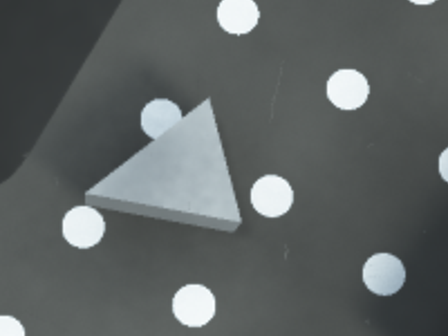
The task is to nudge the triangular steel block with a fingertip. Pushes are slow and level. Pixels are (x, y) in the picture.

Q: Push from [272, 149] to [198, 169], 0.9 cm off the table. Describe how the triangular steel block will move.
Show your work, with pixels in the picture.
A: In the picture, it goes mostly left.
The center of mass is at [176, 177].
The push's line passes through the center of mass.
Pushing left, through the center of mass, slides it with almost no turn.
Answer: It slides along with almost no turn.
